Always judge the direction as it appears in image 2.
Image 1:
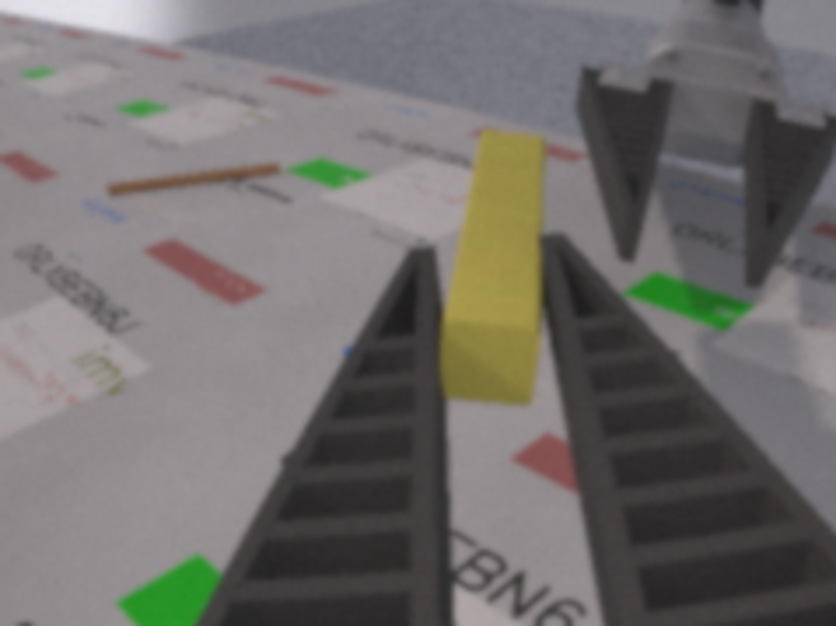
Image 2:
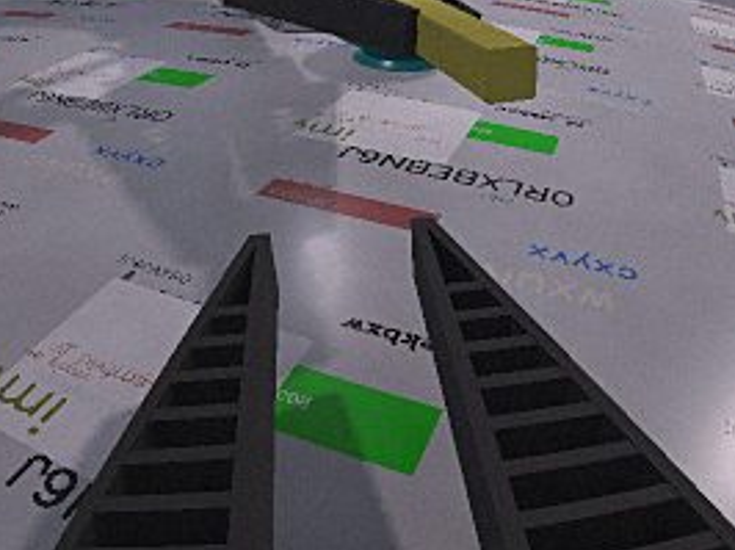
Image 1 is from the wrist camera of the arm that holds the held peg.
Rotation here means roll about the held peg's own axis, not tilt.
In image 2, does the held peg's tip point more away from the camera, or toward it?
toward
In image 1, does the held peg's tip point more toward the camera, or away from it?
away
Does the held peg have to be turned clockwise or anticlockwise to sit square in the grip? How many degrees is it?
9.7 degrees clockwise
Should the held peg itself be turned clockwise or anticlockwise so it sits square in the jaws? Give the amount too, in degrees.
9.7 degrees clockwise
